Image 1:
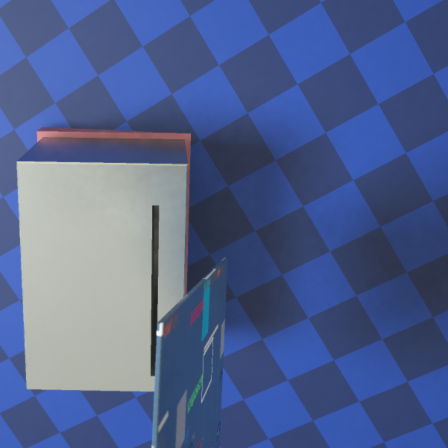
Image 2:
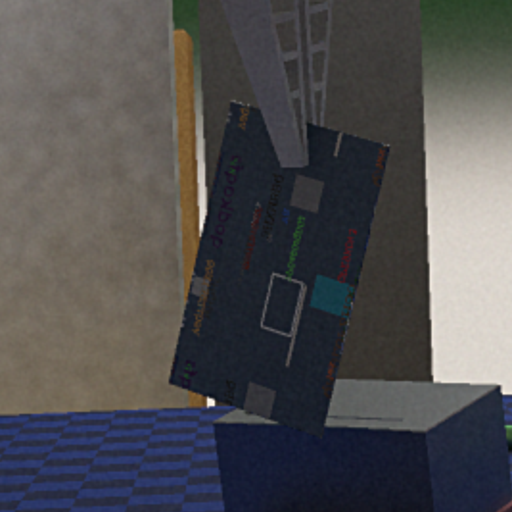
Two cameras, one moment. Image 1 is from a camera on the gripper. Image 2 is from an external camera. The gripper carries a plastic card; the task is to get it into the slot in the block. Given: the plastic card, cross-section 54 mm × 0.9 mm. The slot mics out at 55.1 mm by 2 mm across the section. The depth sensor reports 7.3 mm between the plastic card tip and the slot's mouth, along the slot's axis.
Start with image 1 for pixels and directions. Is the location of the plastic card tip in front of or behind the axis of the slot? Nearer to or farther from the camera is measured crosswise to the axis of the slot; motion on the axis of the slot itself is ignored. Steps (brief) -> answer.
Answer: Image 1: leading end at (222, 350), slot at (154, 293)
Image 2: leading end at (243, 410), slot at (322, 416)
Let g be the gap along the axis, d the offset away from image 1's camera, and s the offset to the right in image 1
s ≈ 18.7 mm
In image 1 it looks 15.1 mm out along the axis: 0.44 g + 0.89 d - 0.11 s = 15.1
In image 2 it looks 4.6 mm out along the axis: 0.97 g + 0.12 d - 0.23 s = 4.6
Solving: g = 7.2 mm, d = 15.7 mm
Answer: Behind
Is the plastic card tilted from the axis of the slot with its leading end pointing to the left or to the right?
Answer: Right
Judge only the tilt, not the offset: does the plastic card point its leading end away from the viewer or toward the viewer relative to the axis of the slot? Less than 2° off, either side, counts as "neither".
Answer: Away
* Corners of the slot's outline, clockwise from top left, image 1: (152, 206), (159, 206), (156, 375), (150, 375)
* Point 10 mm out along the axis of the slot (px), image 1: (153, 309)
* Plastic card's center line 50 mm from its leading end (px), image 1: (192, 415)
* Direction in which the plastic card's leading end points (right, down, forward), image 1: [0.22, 0.04, 0.97]
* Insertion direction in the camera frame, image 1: [0.01, -0.23, 0.97]
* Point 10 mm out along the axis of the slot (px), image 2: (318, 384)
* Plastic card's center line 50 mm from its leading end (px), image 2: (281, 244)
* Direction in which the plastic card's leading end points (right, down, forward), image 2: [-0.22, 0.96, 0.15]
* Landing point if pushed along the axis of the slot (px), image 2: (246, 434)
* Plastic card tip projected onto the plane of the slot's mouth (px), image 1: (220, 337)
